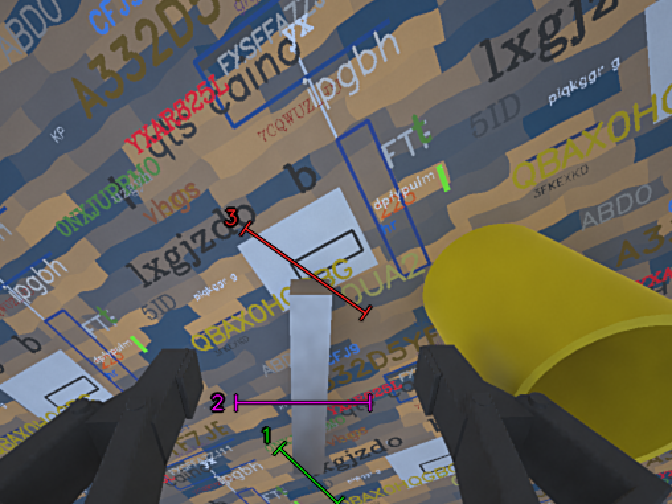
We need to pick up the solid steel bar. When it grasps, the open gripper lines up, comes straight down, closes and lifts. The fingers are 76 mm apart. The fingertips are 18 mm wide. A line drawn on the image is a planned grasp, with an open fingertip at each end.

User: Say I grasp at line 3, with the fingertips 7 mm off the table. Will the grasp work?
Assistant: No
